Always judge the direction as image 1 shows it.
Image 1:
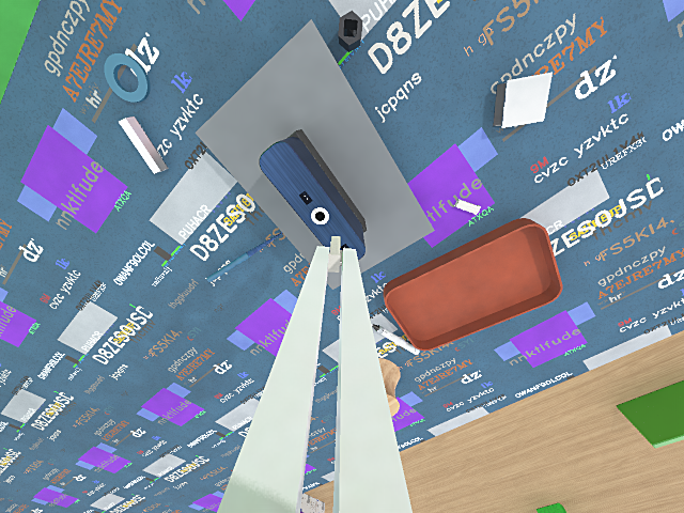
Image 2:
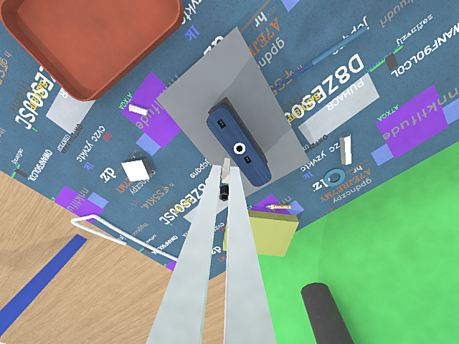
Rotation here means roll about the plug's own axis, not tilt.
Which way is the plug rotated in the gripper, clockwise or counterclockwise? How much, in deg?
0 deg
